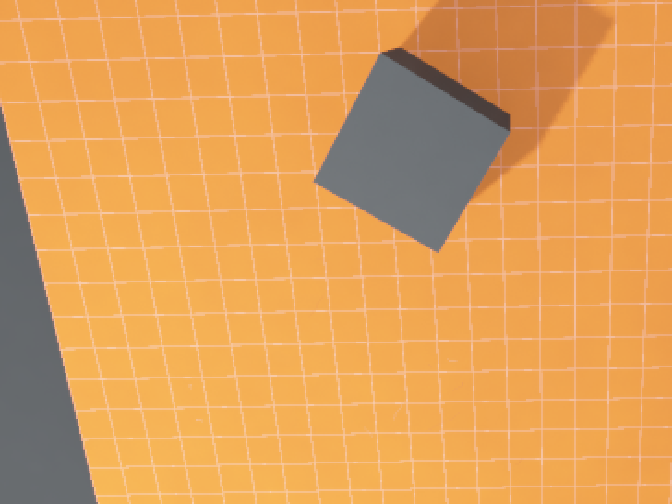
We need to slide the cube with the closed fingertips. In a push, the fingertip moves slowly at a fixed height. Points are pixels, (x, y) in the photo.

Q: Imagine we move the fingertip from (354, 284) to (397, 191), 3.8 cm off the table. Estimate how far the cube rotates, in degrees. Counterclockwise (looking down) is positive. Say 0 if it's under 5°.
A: 0
